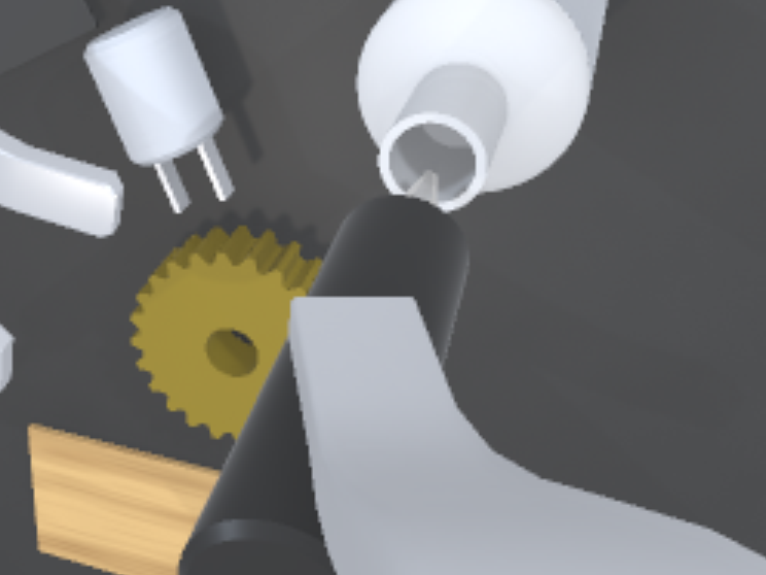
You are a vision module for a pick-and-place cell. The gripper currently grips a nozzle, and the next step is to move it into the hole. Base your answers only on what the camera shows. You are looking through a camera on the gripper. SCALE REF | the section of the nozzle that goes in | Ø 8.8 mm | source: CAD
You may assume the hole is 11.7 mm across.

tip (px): (430, 176)
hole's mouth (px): (431, 163)
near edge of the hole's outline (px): (449, 126)
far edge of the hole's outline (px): (415, 199)
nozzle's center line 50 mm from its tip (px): (351, 388)
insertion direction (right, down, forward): [0.38, -0.43, 0.82]
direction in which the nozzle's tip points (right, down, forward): [0.35, -0.46, 0.81]
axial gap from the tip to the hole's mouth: 0.0002 m
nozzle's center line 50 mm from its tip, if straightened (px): (337, 371)
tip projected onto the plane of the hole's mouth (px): (430, 176)

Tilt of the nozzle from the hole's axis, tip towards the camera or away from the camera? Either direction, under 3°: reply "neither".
neither

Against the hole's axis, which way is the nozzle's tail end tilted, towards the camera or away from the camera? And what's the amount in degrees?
away, 1°

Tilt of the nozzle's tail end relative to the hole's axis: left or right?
right

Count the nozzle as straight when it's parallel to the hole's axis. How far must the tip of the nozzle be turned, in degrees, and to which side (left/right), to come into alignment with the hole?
2 degrees, right

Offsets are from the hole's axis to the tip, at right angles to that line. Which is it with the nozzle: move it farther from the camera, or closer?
Move it closer to the camera, 1.8 mm.

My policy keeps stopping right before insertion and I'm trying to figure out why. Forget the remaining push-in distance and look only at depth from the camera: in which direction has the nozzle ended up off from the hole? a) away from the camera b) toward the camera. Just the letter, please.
a
